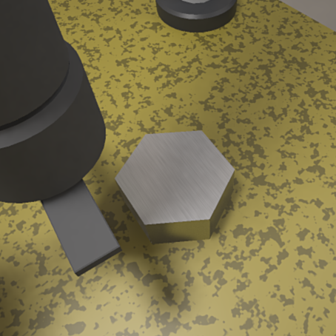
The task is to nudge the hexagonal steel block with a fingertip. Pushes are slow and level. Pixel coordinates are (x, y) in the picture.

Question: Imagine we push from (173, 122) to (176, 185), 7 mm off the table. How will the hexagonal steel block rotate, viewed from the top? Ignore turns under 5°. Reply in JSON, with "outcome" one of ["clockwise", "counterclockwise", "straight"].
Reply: {"outcome": "straight"}
